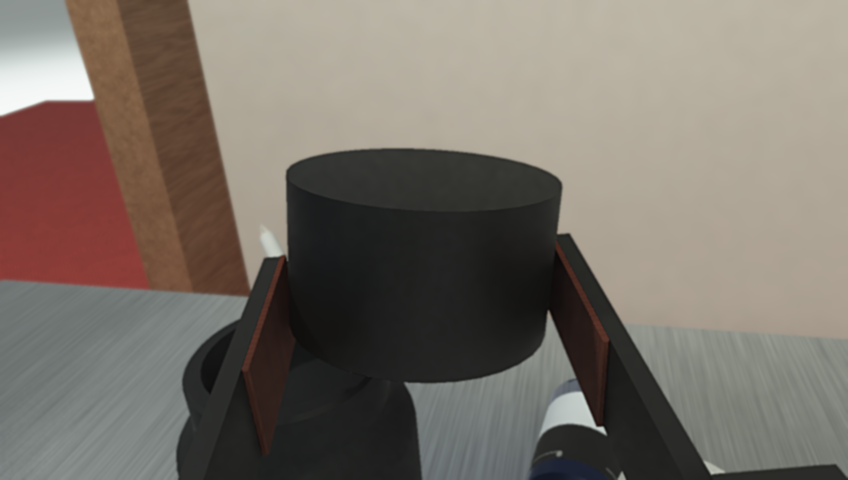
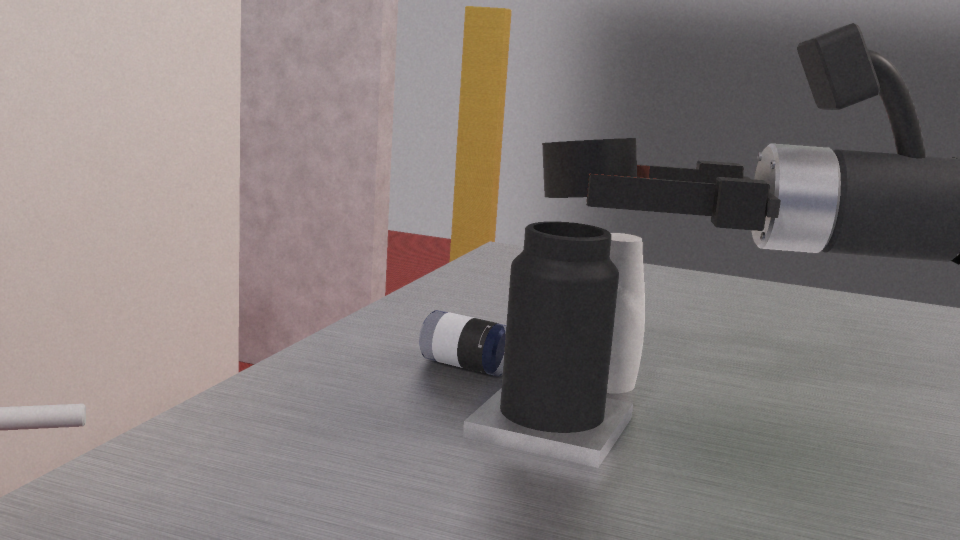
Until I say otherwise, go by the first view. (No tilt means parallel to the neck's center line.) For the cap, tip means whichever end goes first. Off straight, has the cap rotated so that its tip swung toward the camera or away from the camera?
Toward the camera

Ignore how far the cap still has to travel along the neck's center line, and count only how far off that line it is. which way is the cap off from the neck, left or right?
right

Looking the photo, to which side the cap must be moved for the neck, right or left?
Left

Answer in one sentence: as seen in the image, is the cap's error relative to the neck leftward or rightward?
Its error is rightward.

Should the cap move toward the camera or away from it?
away

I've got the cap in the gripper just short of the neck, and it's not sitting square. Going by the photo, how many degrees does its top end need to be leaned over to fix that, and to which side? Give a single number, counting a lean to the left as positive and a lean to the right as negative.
8°

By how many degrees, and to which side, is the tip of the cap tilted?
8° to the left

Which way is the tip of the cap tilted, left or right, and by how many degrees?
Left, 8 degrees
